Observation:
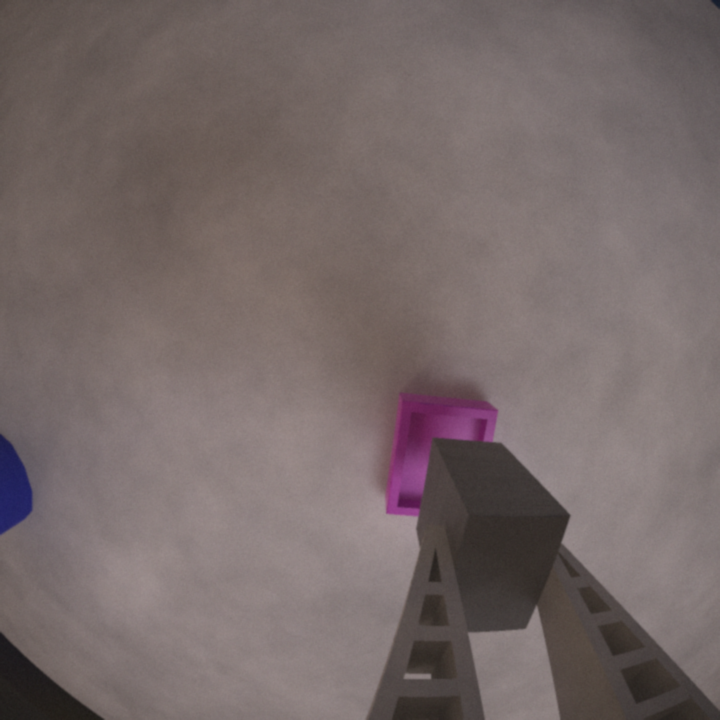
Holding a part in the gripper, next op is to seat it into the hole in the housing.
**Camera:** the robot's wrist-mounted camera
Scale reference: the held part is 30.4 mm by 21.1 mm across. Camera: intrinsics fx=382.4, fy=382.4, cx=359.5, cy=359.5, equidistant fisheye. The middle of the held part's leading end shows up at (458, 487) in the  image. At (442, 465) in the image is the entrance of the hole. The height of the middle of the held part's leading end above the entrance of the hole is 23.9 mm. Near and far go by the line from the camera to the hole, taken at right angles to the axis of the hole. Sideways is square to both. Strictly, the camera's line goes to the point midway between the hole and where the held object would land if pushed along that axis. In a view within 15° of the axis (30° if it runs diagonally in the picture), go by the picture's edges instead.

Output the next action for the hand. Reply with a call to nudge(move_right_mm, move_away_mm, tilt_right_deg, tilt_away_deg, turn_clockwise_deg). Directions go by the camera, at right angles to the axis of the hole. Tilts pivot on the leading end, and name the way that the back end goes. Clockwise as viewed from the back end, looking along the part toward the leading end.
nudge(-1.8, 1.7, 0, 0, 0)

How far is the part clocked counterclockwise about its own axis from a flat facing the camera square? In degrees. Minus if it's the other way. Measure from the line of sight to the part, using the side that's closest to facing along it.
-33

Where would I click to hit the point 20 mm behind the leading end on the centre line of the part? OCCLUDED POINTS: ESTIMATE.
(474, 520)

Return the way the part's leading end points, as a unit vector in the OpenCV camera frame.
[0.04, -0.12, 0.99]

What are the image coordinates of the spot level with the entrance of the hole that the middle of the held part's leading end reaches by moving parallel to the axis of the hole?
(444, 459)

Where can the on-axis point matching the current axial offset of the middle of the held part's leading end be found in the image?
(454, 494)

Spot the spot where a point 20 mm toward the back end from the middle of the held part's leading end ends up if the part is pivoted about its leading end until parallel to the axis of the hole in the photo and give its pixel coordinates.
(474, 520)
